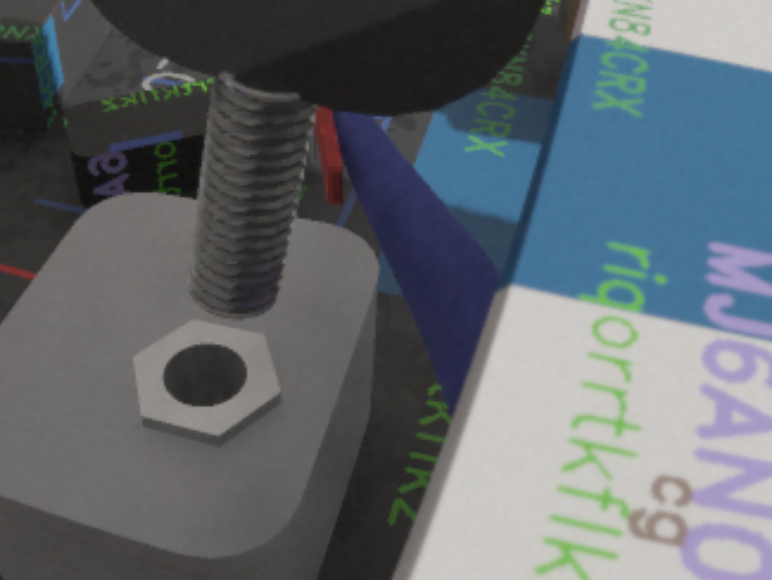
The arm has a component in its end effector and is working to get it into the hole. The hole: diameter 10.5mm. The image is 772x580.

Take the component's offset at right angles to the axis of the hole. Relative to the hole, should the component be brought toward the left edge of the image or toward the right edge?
It should be brought toward the left edge.
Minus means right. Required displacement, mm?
4 mm
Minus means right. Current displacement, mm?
-4 mm
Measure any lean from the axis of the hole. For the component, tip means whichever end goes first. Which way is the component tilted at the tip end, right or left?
Left
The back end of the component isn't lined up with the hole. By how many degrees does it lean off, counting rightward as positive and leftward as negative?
+11°
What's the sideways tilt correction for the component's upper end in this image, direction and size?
Left, 11°
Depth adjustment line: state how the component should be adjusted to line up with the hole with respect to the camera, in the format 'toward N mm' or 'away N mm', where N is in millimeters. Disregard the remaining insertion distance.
away 5 mm
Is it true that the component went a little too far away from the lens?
No
